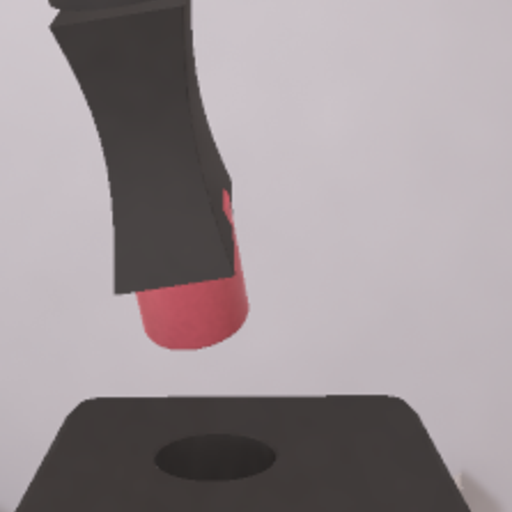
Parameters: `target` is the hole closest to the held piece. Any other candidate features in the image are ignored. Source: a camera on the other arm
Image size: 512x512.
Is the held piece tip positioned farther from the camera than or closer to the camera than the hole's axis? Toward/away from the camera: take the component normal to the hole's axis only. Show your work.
Tip at (197, 319), hole at (215, 454)
Gap along the axis ≈ 14.1 mm
Pushed straight in, it lands at (197, 438)
Its miss has a component of 16.1 px farther from the camera
Scale that way ≈ 3.43 px/mm
Offset = 16.1 / 3.43 = 4.7 mm
Answer: farther
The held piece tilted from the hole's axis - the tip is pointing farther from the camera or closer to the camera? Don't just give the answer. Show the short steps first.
If it were straight, the held piece would be seen about 76° from end-on
It's seen about 57° from end-on
Its back end leans 76 - 57 = 19° closer to the camera, so its tip points farther from the camera
Answer: farther
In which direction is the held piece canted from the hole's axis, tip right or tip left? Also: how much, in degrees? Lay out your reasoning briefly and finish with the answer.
Tip at (197, 319)
30 mm back along its center line: (147, 79)
If it were straight, that would be at (196, 62)
The difference has a component of 46.3 px left
At about 9.06 px/mm, that's 46.3 / 9.06 = 5.1 mm
Its back end leans asin(5.1 / 30) = 10° that way, so its tip points right
Answer: 10 deg right
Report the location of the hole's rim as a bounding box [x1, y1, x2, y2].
[155, 431, 275, 479]
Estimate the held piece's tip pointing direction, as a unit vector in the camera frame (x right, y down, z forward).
[0.15, 0.92, 0.35]
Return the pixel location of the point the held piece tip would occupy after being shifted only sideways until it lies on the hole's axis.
(215, 329)
